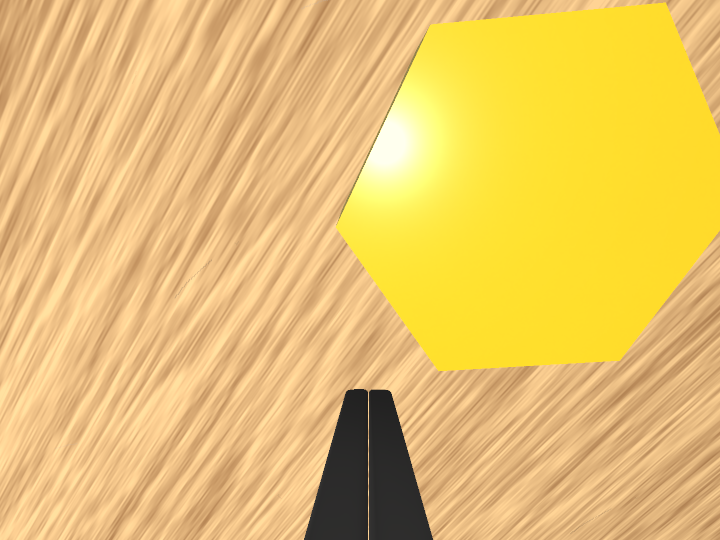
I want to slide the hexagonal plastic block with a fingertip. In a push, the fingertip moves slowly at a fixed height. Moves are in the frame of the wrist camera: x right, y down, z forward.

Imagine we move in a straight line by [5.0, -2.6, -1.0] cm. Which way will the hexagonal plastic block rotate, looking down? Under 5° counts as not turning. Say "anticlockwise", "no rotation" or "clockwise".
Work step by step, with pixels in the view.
The push goes from [368, 397] to [549, 313].
In the view, it goes mostly right.
The center of mass is at [517, 203]. Projected to the push's height, it's at [511, 201].
The push's line passes below the center of mass.
Pushing right, below the center of mass, turns it counterclockwise.
Answer: anticlockwise
